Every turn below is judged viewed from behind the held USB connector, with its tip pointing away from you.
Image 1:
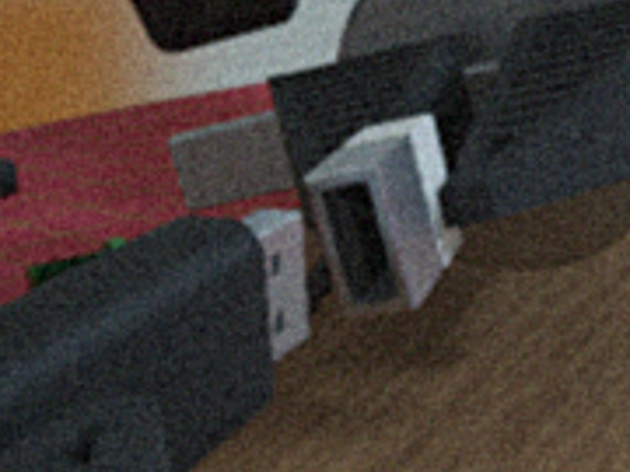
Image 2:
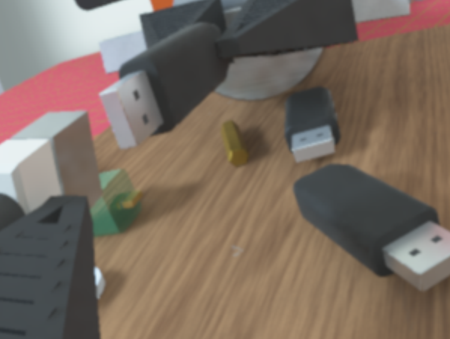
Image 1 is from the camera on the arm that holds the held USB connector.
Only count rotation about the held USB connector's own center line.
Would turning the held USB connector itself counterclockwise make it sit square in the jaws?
Yes
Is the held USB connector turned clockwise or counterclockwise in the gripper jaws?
Clockwise
